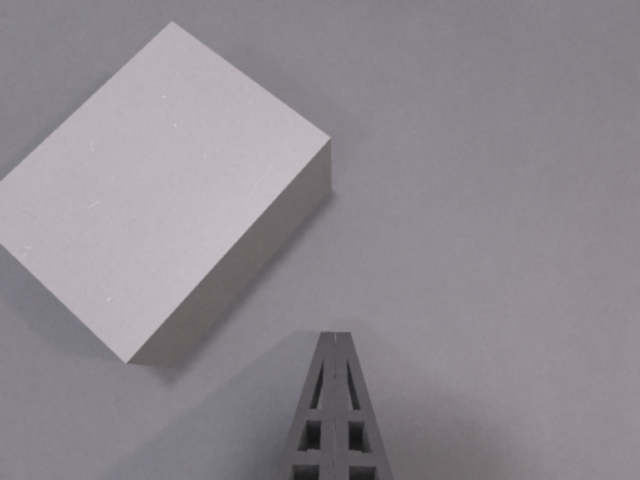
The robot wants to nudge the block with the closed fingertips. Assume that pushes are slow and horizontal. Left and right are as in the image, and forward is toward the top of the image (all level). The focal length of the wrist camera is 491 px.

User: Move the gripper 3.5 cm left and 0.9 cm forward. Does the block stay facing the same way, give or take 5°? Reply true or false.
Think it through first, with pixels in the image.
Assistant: The push goes from (335, 338) to (181, 297).
In the image, it goes mostly left.
The center of mass is at (172, 198). Projected to the push's height, it's at (183, 210).
The push's line passes below the center of mass.
Pushing left, below the center of mass, turns it clockwise.
Answer: false
